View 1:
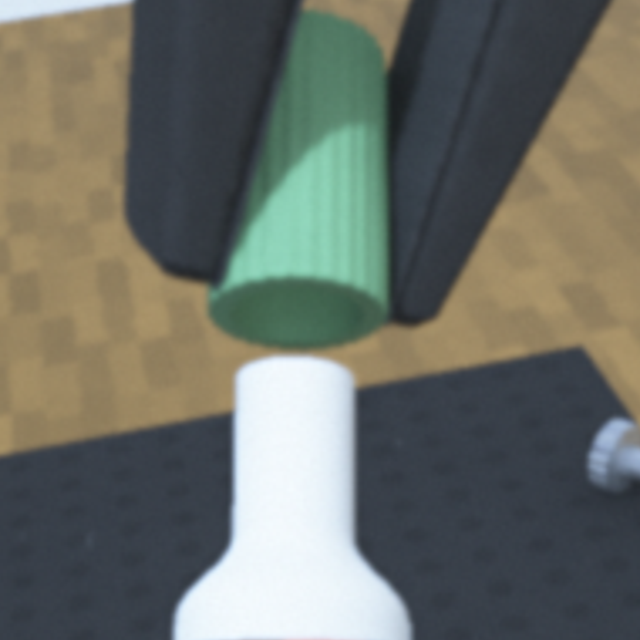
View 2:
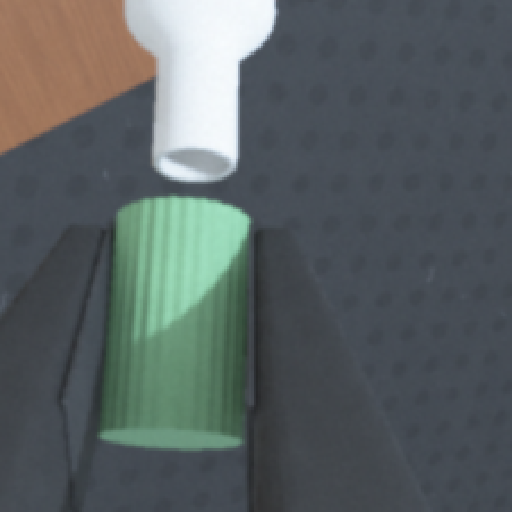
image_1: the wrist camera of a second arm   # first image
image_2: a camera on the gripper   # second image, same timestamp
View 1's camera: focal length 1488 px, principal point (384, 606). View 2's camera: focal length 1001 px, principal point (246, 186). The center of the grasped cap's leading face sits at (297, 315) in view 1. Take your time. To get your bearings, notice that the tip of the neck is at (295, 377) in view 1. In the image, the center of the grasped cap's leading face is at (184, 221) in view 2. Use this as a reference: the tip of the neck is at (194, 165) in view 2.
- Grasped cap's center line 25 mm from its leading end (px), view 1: (299, 82)
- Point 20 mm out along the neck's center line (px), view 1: (297, 177)
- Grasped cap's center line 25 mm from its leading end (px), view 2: (172, 419)
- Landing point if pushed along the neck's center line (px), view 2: (186, 172)
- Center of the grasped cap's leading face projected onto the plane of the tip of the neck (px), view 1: (296, 385)

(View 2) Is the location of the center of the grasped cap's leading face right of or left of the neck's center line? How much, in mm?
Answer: Left, 1 mm

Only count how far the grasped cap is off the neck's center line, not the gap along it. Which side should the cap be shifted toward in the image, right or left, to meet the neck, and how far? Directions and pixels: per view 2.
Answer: Right, 1 mm

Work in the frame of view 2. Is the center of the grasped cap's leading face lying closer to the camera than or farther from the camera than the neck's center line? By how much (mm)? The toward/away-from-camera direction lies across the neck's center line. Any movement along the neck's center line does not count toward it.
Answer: Farther, 2 mm

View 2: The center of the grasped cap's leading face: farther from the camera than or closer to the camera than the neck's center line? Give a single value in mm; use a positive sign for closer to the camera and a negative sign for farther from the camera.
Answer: -2

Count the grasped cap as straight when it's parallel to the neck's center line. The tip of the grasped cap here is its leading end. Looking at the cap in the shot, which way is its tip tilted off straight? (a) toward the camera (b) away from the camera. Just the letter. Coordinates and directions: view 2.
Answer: a
